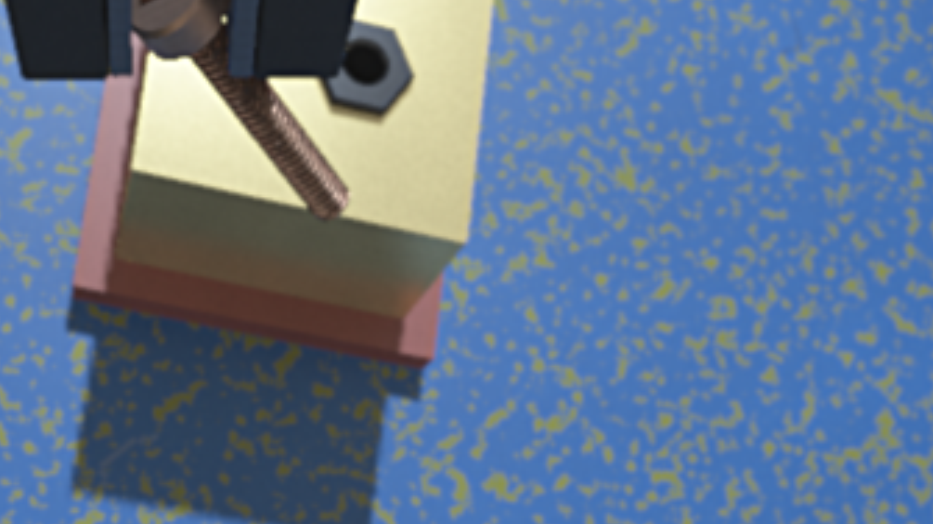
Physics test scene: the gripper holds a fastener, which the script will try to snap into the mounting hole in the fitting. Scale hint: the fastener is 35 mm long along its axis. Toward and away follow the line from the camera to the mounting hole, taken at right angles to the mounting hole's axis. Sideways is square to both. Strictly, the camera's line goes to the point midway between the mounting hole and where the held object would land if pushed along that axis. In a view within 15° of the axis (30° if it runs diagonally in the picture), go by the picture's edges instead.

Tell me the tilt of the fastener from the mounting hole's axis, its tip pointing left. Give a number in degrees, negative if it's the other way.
-41

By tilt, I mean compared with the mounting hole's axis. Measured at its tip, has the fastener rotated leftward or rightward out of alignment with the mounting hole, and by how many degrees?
Rightward, 41°

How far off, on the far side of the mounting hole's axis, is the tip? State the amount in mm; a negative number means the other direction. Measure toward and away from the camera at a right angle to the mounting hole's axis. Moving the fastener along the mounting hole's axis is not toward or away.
-28.9
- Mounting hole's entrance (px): (365, 62)
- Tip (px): (331, 203)
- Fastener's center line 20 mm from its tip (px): (248, 94)
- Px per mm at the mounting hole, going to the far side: 6.6
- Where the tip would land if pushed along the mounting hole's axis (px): (303, 255)
